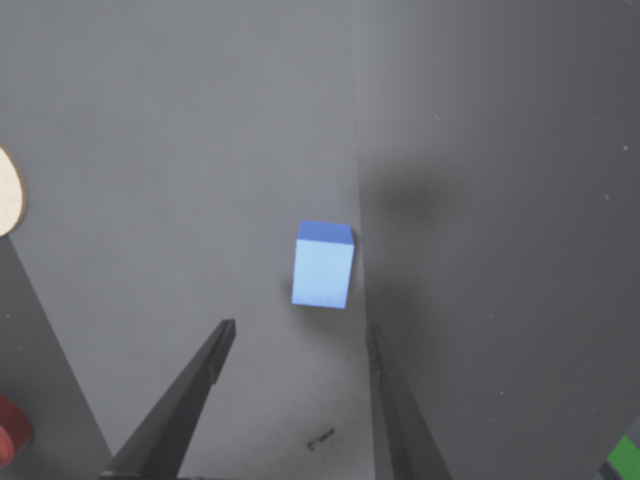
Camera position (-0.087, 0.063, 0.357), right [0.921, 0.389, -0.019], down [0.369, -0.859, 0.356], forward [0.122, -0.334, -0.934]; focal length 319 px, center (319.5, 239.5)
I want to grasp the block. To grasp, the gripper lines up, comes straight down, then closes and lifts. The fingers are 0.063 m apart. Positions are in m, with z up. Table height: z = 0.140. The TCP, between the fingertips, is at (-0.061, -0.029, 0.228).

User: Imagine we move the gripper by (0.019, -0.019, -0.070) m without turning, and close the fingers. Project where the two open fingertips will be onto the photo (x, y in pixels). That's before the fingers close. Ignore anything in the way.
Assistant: (278, 295) and (366, 297)

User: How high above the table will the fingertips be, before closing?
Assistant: 0.018 m

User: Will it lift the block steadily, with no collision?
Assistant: No

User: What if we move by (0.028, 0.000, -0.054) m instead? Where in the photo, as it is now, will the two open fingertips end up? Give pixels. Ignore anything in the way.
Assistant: (298, 291) and (394, 293)

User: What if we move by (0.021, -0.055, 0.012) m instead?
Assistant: (237, 435) and (358, 439)
